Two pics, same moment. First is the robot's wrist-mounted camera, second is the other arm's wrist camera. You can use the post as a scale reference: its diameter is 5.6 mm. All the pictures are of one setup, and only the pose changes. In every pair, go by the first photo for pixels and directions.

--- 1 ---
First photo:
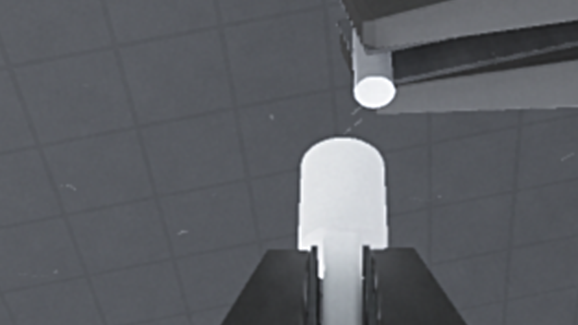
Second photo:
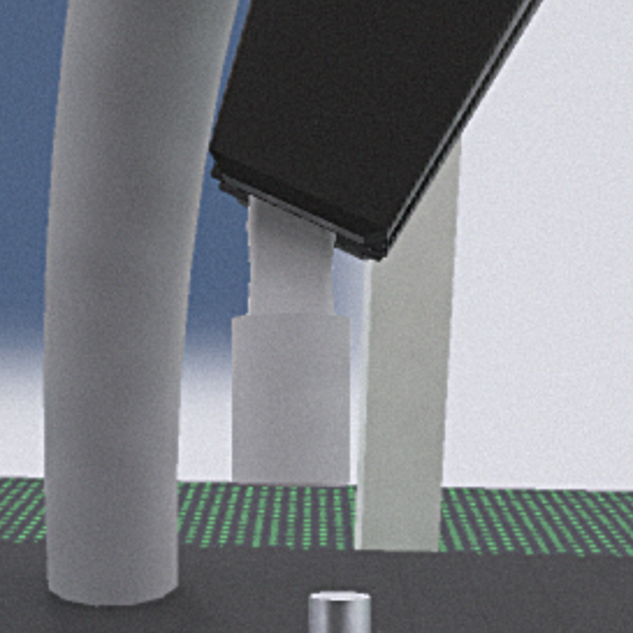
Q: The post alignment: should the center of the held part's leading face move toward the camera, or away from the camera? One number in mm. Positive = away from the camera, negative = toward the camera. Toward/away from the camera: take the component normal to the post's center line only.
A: -4.9

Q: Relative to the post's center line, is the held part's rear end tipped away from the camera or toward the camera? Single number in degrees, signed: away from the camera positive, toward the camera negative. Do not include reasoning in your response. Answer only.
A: 0.0

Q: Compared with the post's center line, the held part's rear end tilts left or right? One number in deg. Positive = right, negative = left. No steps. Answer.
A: -0.9
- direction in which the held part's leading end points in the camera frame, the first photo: [0.06, -0.70, 0.71]
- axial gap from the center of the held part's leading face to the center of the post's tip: 10.2 mm

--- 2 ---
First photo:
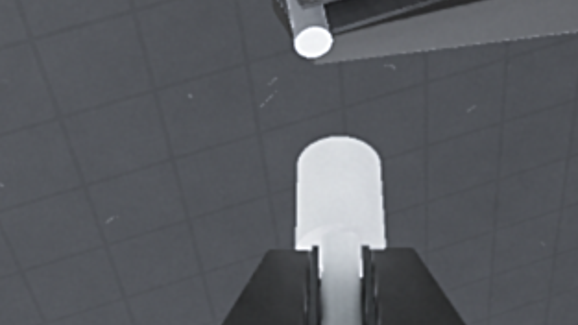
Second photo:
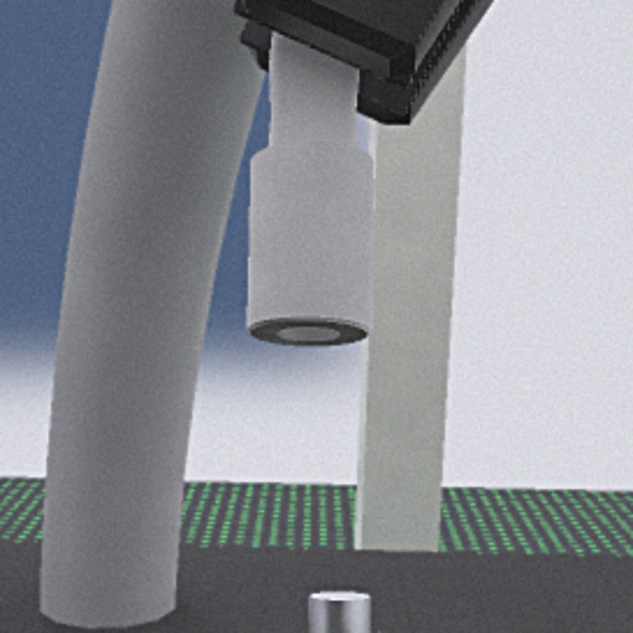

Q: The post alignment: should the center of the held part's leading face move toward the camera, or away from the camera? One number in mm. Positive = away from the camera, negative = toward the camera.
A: -3.0

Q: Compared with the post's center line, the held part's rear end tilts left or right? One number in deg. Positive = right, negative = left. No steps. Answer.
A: -7.9
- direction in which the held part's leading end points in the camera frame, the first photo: [0.05, -0.70, 0.71]
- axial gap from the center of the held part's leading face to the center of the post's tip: 24.4 mm

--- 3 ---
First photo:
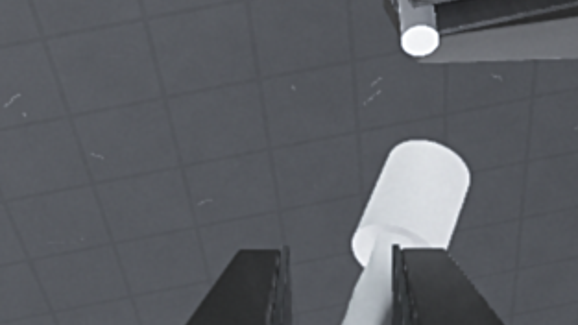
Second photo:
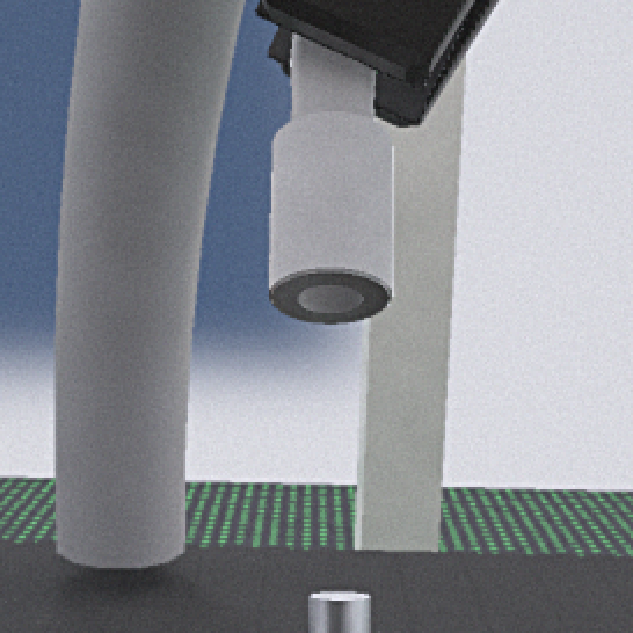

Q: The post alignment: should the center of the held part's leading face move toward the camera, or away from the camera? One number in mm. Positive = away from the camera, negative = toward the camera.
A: -1.0

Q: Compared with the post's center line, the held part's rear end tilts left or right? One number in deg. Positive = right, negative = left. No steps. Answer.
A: -19.6
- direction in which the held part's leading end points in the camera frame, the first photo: [0.38, -0.67, 0.63]
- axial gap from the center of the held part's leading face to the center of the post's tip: 27.7 mm

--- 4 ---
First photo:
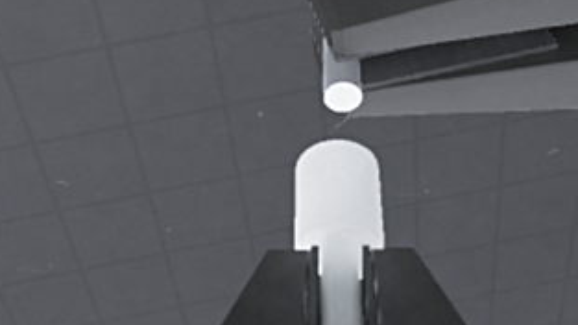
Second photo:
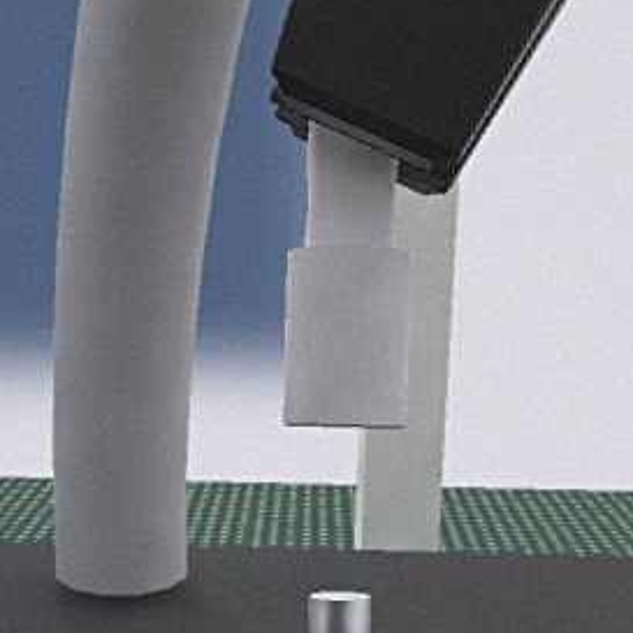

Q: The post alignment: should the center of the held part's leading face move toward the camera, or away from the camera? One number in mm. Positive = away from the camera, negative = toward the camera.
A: +0.3

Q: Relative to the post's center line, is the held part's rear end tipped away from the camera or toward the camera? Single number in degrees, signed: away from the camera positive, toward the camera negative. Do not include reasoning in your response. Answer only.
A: -1.4

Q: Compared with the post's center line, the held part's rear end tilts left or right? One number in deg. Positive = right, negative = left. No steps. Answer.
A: +0.3
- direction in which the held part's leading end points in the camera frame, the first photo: [0.04, -0.68, 0.73]
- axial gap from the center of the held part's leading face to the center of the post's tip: 15.8 mm

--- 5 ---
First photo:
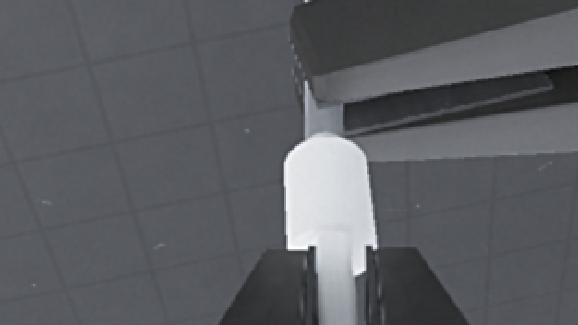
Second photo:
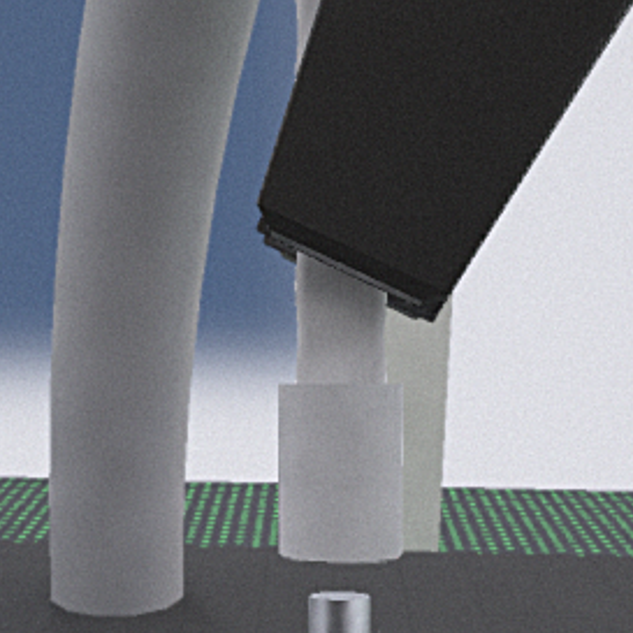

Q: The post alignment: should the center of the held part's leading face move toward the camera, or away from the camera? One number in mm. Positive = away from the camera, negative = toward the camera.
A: 0.0

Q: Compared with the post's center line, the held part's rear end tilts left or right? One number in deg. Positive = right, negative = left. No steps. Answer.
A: +2.3
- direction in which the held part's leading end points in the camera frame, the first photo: [0.00, -0.71, 0.71]
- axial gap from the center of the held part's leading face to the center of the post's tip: 3.8 mm

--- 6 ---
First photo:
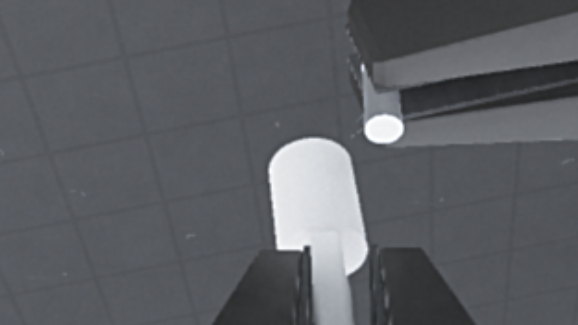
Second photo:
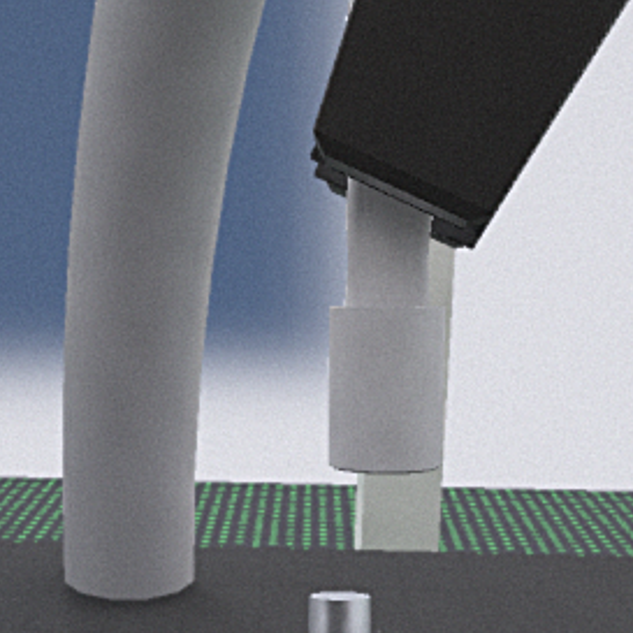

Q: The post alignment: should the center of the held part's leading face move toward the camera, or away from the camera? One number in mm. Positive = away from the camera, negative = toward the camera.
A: +4.4

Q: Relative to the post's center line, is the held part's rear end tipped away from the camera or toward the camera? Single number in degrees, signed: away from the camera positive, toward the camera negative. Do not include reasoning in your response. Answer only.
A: -0.1

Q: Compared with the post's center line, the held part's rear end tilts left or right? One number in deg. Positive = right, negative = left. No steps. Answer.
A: +6.3
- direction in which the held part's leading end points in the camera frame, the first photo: [-0.06, -0.70, 0.72]
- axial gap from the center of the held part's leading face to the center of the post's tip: 11.9 mm
